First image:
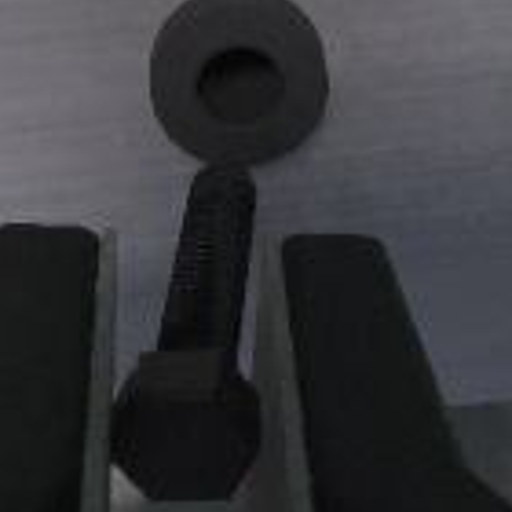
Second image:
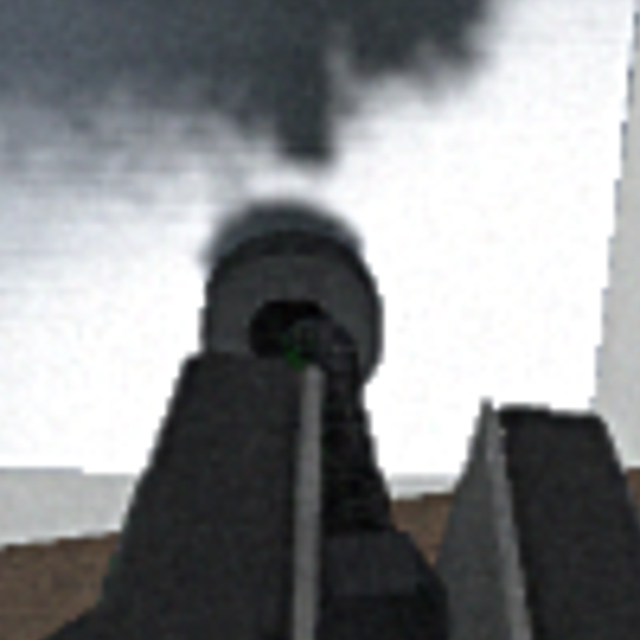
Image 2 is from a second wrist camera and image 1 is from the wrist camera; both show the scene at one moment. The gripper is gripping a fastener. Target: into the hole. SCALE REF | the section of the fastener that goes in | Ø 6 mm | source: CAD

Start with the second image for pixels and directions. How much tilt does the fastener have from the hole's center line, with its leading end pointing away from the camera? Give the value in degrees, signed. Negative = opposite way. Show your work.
Leading end at (317, 347)
30 mm back along its center line: (362, 591)
If it were straight, that would be at (309, 587)
The difference has a component of 4.1 px further from the camera
At about 12.72 px/mm, that's 4.1 / 12.72 = 0.3 mm
Its rear end leans asin(0.3 / 30) = 1° that way, so its leading end points nearer to the camera
Answer: -1
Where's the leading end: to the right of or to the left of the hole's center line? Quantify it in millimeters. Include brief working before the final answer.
Leading end at (317, 347), hole at (291, 339)
Gap along the axis ≈ 9.6 mm
Pushed straight in, it lands at (319, 290)
Its miss has a component of 25.0 px to the right
Scale that way ≈ 12.06 px/mm
Offset = 25.0 / 12.06 = 2.1 mm
Answer: right, 2.1 mm
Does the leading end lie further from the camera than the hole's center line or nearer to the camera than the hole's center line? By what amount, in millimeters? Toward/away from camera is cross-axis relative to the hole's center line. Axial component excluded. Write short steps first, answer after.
The second image: leading end at (317, 347), hole at (291, 339)
The first image: leading end at (223, 190), hole at (239, 89)
Let g be the gap along the axis, d the offset away from the second image's camera, and s the offset to the right in the second image
s ≈ 2.1 mm
In the second image it looks 0.5 mm out along the axis: 0.49 g + 0.87 d - 0.01 s = 0.5
In the first image it looks 8.4 mm out along the axis: 0.43 g - 0.9 d - 0.03 s = 8.4
Solving: g = 9.6 mm, d = -4.8 mm
Answer: nearer, 4.8 mm
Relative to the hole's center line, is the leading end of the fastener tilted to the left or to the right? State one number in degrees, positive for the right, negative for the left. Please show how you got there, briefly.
Leading end at (317, 347)
30 mm back along its center line: (362, 591)
If it were straight, that would be at (309, 587)
The difference has a component of 53.6 px to the right
At about 16.14 px/mm, that's 53.6 / 16.14 = 3.3 mm
Its rear end leans asin(3.3 / 30) = 6° that way, so its leading end points to the left
Answer: -6
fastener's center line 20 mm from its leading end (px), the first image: (202, 322)
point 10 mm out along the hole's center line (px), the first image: (244, 140)
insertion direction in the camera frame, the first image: [-0.05, -0.55, 0.84]
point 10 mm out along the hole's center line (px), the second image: (288, 402)
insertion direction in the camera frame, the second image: [-0.05, -0.55, 0.84]
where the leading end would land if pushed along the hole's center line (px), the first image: (220, 139)
